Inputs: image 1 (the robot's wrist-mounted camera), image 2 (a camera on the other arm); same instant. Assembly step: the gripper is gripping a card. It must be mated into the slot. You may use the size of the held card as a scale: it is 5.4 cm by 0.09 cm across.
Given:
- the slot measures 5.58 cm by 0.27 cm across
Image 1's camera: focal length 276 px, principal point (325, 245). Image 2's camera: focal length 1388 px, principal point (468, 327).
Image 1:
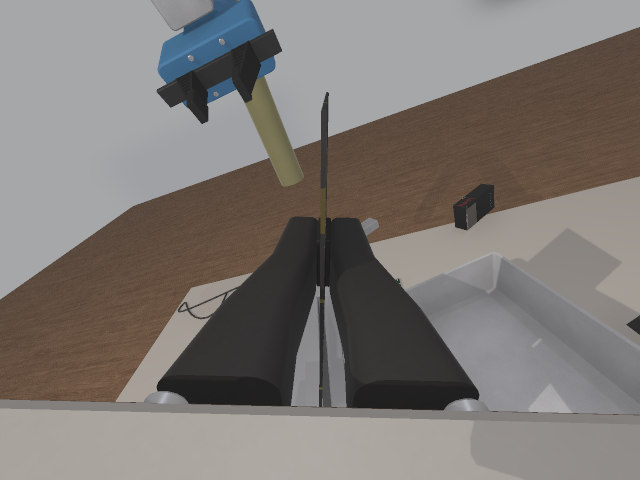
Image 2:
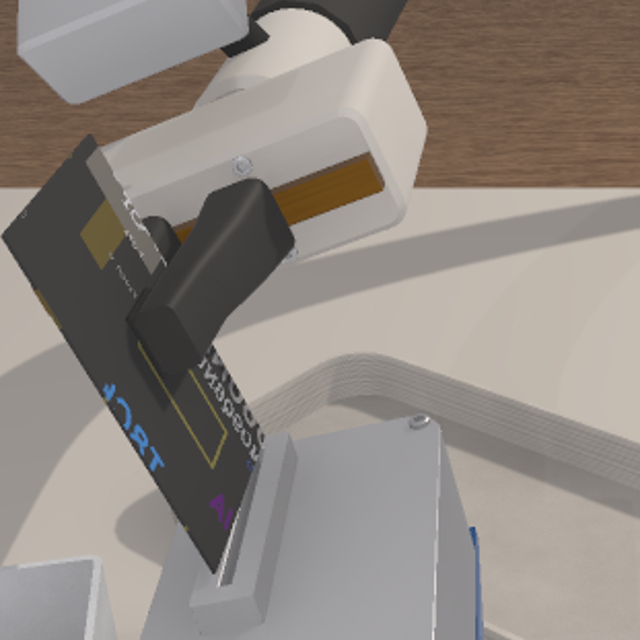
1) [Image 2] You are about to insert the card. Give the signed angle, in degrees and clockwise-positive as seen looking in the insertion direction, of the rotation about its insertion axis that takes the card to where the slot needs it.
-4.4°

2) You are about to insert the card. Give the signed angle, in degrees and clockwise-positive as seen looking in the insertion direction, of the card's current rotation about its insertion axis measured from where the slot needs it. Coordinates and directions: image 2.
+4.4°

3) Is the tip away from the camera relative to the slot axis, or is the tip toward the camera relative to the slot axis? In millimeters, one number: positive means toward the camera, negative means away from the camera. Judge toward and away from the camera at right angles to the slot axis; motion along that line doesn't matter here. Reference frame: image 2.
-1.3

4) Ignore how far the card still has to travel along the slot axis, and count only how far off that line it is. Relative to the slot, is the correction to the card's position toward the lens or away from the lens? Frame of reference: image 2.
Toward the lens

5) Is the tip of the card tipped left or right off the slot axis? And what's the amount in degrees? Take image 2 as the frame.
9.3° right

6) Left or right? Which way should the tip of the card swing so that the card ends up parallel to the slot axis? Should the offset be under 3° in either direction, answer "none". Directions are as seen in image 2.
Left
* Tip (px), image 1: (322, 342)
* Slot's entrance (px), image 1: (322, 342)
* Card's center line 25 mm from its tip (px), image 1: (323, 294)
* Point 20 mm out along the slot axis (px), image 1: (314, 307)
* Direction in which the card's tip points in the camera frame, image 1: [-0.02, 0.85, 0.52]
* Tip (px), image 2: (241, 500)
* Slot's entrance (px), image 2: (243, 511)
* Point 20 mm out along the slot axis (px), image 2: (216, 438)
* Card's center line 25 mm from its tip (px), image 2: (190, 414)
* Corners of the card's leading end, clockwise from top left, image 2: (261, 440), (264, 439), (218, 569), (214, 570)
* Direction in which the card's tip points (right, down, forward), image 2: [0.39, 0.82, 0.42]
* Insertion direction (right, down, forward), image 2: [0.23, 0.87, 0.43]
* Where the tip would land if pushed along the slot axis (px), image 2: (244, 507)
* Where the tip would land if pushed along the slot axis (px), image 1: (323, 345)
